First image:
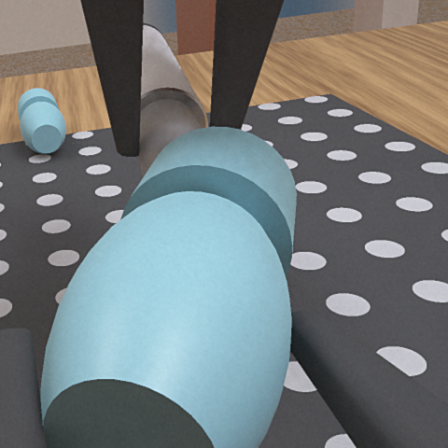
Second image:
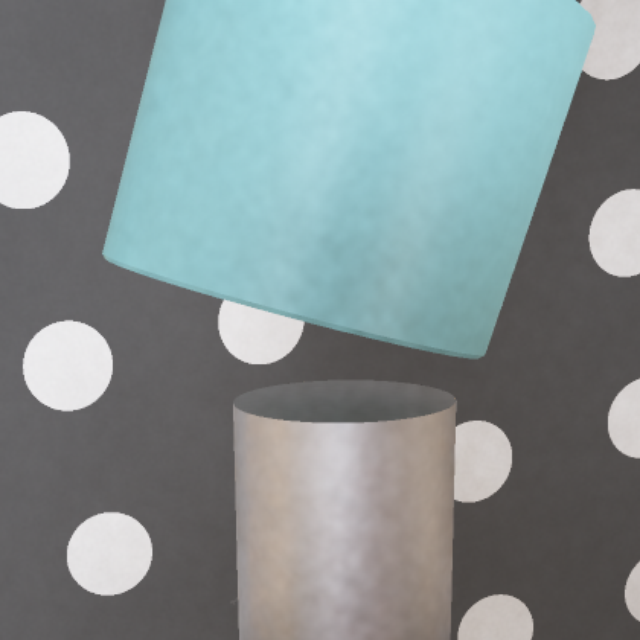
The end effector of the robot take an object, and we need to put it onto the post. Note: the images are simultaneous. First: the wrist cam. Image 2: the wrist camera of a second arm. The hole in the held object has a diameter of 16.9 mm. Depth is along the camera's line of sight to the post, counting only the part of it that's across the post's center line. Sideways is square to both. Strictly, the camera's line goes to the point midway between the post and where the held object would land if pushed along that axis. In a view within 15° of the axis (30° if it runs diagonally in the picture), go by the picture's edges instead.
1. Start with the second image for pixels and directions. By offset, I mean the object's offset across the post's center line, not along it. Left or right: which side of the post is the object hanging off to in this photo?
left

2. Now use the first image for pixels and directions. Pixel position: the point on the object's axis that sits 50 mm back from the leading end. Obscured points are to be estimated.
(162, 355)

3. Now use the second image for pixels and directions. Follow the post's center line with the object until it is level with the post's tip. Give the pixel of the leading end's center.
(289, 411)

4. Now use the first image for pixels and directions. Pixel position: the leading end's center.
(218, 195)

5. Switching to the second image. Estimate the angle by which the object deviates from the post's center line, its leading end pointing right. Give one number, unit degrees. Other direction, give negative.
-17

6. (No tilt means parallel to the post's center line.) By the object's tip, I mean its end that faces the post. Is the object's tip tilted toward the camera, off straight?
Yes.

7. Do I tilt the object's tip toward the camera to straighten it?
No.

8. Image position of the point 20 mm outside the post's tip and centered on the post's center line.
(341, 111)

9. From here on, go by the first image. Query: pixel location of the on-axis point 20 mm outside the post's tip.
(203, 240)

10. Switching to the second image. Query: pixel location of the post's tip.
(342, 399)

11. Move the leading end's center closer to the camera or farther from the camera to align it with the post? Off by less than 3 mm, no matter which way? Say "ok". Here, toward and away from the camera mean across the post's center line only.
farther

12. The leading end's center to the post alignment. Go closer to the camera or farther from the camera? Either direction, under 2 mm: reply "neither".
farther

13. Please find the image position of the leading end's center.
(287, 305)

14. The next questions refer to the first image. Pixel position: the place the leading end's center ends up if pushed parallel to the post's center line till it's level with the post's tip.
(211, 179)

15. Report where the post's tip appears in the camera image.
(187, 193)
